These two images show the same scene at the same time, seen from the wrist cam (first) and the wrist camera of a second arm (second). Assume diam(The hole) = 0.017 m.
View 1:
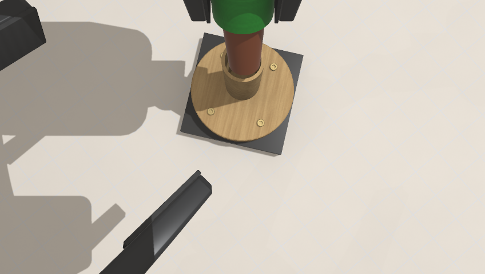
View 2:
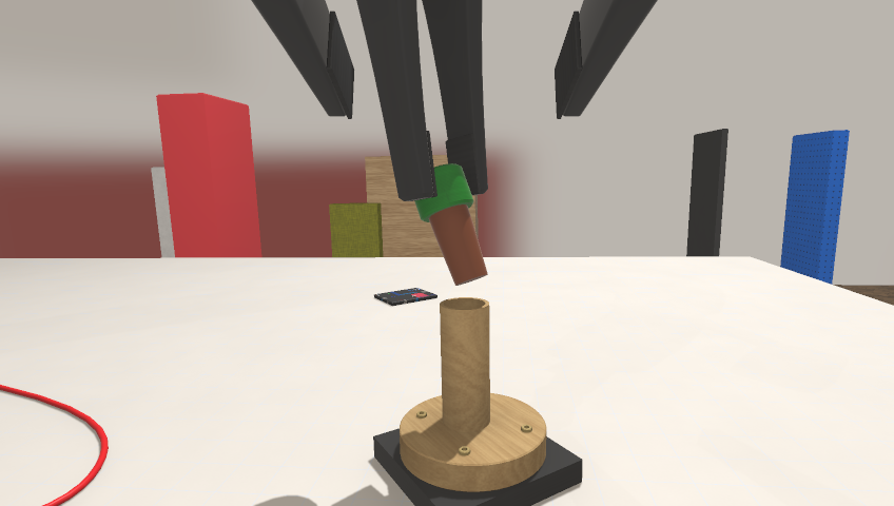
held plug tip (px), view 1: (244, 62)
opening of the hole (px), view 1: (243, 60)
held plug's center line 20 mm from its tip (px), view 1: (243, 30)
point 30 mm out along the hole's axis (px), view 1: (243, 40)
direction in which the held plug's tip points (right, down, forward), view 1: [0.02, 0.48, 0.88]
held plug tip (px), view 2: (471, 280)
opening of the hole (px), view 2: (464, 303)
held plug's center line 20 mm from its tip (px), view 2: (455, 233)
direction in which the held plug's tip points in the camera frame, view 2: [0.33, 0.94, -0.12]
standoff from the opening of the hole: 10.0 mm
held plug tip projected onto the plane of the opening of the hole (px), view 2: (472, 304)
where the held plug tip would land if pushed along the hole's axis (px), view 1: (244, 68)
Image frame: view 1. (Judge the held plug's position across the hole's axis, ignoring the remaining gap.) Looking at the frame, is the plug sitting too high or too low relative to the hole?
Too low
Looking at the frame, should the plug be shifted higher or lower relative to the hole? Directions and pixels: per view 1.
Higher
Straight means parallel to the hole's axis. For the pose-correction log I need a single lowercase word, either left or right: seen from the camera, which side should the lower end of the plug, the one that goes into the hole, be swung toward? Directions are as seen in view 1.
left
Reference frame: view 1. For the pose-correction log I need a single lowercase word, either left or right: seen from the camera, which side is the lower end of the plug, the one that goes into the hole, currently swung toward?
right
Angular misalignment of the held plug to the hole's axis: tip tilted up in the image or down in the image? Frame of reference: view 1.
down
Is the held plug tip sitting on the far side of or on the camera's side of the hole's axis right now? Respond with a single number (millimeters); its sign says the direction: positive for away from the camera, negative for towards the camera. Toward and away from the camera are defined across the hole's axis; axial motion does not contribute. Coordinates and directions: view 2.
-2.2
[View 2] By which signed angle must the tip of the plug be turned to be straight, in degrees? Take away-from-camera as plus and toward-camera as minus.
+16.3°
